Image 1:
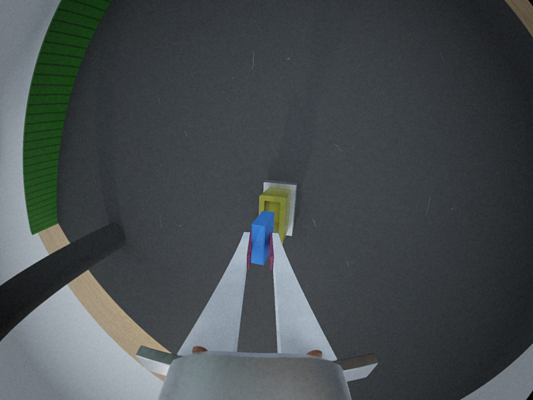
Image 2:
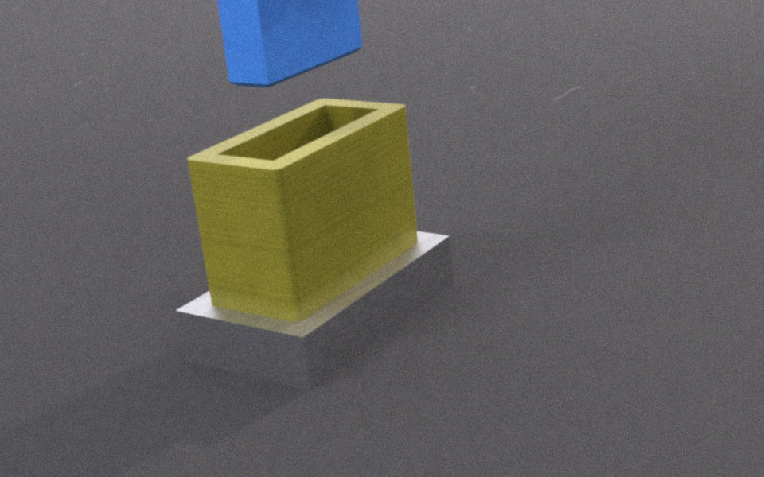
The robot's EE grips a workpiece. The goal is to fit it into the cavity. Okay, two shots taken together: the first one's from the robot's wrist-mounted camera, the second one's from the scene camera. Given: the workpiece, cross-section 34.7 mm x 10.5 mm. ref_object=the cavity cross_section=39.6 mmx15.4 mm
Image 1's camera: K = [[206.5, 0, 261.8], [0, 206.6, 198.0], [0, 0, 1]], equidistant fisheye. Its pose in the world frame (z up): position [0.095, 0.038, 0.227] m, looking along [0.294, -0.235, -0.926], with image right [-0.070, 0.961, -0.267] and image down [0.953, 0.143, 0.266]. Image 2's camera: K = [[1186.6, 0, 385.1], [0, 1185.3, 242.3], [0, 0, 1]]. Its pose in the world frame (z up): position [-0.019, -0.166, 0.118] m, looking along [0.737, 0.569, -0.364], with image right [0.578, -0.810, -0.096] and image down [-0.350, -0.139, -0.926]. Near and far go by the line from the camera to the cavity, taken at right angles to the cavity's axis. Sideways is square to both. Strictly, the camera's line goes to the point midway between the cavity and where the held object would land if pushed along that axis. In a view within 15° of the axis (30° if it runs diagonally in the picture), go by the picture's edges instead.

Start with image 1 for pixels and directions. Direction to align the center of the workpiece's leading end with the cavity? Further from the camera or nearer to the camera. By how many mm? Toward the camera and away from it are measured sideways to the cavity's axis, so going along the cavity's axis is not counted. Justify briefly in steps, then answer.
Image 1: leading end at (267, 228), cavity at (271, 221)
Image 2: leading end at (299, 67), cavity at (301, 130)
Let g be the gap along the axis, d the offset away from image 1's camera, and s the offset to the right in image 1
s ≈ 1.1 mm
In image 1 it looks 7.7 mm out along the axis: 0.43 g + 0.9 d - 0.01 s = 7.7
In image 2 it looks 13.7 mm out along the axis: 0.96 g + 0.11 d + 0.24 s = 13.7
Solving: g = 13.8 mm, d = 2.0 mm
Answer: nearer, 2.0 mm
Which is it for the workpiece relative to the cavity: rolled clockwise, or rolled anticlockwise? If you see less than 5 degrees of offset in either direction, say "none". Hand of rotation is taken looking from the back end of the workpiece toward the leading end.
none
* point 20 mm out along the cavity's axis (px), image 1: (266, 229)
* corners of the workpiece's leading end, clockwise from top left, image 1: (264, 211), (273, 212), (271, 245), (262, 243)
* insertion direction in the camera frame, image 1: [0.27, -0.27, 0.93]
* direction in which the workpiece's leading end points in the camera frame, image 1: [0.27, -0.27, 0.93]
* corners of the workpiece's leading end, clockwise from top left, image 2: (236, 85), (326, 50), (356, 51), (268, 87)
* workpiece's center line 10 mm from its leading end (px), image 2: (293, 22)
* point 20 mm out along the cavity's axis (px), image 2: (289, 42)
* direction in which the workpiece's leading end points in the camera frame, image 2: [0.09, 0.93, 0.36]
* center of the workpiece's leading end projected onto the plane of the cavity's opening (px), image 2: (306, 127)
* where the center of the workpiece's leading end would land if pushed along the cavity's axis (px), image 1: (271, 223)
